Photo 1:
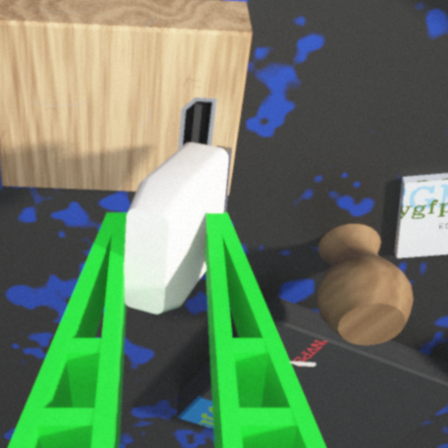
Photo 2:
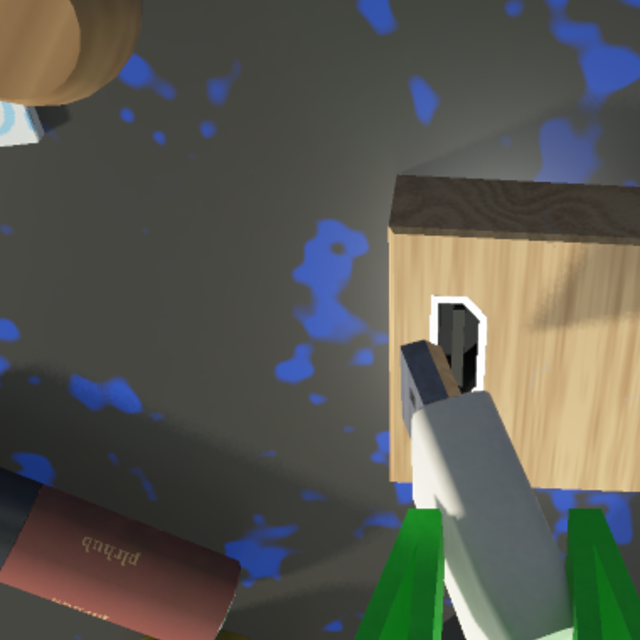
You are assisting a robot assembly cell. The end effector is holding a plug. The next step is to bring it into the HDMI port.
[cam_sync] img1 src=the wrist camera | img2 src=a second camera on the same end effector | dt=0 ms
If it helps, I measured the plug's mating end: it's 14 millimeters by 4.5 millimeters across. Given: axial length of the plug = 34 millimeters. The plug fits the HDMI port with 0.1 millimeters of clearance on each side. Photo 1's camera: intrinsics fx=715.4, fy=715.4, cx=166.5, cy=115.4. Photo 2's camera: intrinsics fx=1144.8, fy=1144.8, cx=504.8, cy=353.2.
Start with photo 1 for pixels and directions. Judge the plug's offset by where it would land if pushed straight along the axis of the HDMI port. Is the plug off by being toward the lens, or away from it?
Away from the lens, 4.5 mm.
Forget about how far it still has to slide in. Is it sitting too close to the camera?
No
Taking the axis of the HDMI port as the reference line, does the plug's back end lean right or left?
Left
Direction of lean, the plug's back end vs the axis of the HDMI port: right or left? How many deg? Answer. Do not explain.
Left, 19 degrees
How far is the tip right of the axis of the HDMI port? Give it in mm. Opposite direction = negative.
3.3
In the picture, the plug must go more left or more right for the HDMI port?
More left
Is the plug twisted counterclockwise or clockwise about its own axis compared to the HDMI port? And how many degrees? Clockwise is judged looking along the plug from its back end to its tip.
Counterclockwise, 3 degrees
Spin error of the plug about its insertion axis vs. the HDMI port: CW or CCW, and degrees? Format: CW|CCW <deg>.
CCW 3
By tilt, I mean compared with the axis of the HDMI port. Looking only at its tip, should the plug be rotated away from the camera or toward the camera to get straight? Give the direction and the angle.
Toward the camera, 22°
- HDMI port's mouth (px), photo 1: (196, 131)
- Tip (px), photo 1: (217, 181)
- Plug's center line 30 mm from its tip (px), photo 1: (155, 250)
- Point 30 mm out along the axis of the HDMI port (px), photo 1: (202, 248)
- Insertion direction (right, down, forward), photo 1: [0.00, -0.59, 0.81]
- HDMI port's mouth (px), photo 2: (457, 353)
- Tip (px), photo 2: (419, 375)
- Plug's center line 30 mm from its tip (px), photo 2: (522, 626)
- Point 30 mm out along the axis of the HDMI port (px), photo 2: (446, 542)
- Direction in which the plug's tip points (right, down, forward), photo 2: [-0.36, -0.79, 0.50]
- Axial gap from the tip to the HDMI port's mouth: 9.4 mm
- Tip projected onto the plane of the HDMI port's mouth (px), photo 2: (424, 324)
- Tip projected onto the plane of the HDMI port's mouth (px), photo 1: (214, 148)
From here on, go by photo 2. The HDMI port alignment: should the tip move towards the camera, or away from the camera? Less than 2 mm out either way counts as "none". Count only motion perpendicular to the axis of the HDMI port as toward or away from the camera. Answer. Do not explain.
Away
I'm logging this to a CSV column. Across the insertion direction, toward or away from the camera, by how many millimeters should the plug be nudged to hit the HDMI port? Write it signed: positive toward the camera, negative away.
-3.8
